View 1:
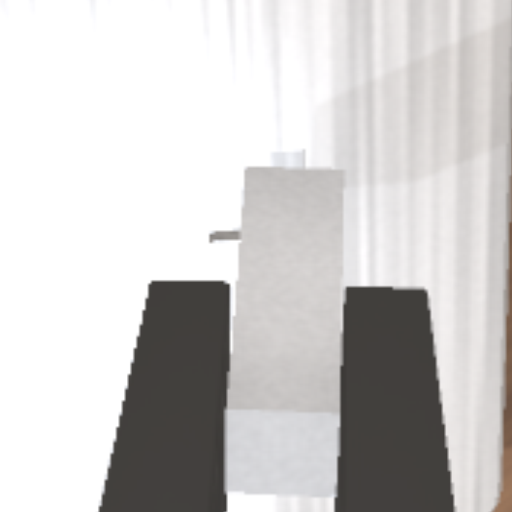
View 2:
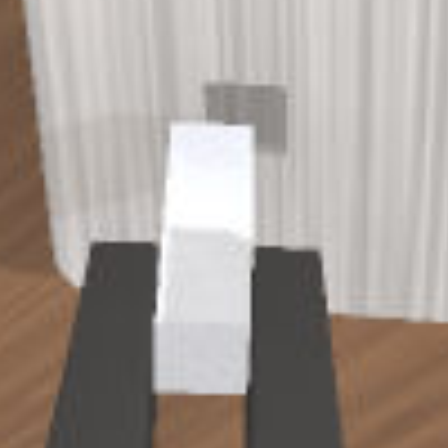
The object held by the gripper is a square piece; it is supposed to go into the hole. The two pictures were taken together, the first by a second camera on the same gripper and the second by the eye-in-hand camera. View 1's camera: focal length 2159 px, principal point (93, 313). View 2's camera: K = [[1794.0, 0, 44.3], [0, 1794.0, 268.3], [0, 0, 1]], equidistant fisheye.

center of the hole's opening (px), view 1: (255, 196)
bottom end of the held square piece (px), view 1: (293, 208)
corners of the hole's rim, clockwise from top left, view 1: (203, 158), (303, 149), (306, 234), (208, 242)
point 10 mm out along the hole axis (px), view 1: (265, 263)
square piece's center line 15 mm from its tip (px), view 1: (288, 323)
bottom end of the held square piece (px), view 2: (211, 157)
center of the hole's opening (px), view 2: (245, 118)
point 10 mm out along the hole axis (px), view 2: (231, 180)
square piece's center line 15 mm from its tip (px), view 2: (207, 251)
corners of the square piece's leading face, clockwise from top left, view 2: (171, 122), (253, 125), (250, 192), (170, 189)
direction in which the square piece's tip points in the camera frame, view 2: [0.10, -0.62, 0.78]
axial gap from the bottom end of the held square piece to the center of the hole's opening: 4.6 mm
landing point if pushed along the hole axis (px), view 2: (218, 129)
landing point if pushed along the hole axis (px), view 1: (288, 178)
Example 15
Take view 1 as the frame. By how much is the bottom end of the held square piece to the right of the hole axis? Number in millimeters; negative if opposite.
2.9
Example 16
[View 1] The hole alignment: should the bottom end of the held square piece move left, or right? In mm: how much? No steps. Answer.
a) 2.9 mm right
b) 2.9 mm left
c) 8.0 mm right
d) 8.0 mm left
b
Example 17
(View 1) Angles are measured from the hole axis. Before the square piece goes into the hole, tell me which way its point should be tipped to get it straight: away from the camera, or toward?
Away
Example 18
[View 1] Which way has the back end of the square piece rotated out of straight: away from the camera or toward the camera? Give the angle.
Away from the camera, 2°
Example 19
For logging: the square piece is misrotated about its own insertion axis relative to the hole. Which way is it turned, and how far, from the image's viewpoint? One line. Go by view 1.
clockwise 3 degrees
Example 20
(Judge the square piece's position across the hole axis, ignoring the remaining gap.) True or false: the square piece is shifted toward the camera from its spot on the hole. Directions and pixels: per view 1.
True
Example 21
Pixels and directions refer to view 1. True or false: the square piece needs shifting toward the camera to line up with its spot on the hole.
False
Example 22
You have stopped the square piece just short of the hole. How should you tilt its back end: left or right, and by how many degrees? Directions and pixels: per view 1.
Right, 7°
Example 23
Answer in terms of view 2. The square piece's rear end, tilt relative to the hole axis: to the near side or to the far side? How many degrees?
4° to the near side
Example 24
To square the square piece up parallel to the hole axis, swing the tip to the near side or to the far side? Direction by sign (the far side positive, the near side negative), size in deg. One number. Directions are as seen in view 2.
-4
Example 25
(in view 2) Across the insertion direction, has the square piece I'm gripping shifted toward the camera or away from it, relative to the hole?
It has shifted away from the camera.
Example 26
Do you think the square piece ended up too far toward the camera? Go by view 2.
No
